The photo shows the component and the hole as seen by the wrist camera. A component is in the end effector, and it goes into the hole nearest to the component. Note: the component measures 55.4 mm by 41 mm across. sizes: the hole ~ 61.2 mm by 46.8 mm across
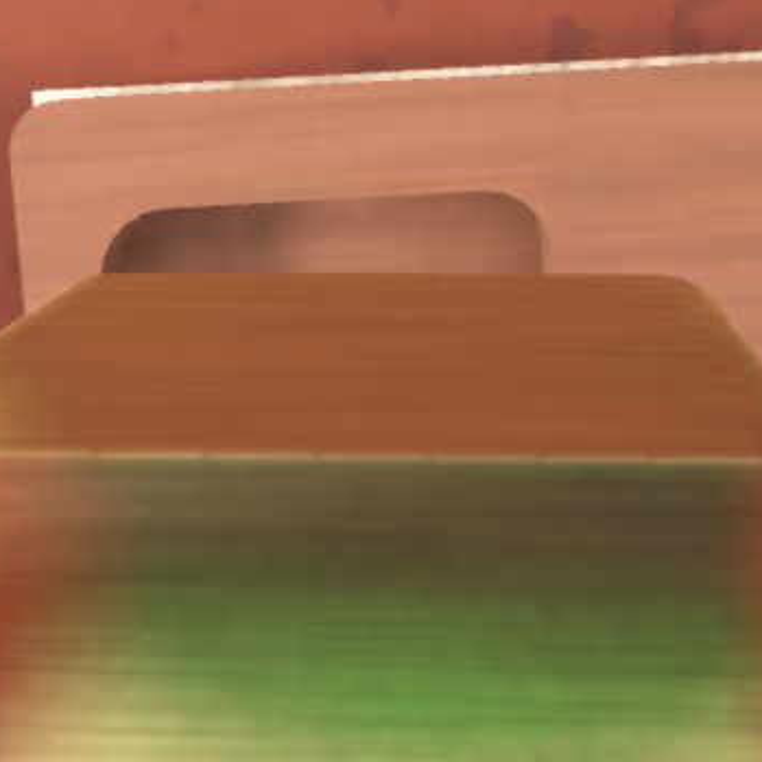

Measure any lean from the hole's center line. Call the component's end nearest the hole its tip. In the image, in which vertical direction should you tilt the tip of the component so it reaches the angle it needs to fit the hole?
Down

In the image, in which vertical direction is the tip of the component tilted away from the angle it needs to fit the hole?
Up

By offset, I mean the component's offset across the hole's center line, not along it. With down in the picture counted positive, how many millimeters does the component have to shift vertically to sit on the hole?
4.1 mm

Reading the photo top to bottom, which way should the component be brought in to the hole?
Toward the bottom

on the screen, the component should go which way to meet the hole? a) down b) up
a

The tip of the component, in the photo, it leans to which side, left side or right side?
right

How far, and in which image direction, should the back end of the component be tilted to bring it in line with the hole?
4° to the right

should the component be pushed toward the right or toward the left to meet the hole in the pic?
toward the left

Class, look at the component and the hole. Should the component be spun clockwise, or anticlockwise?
anticlockwise
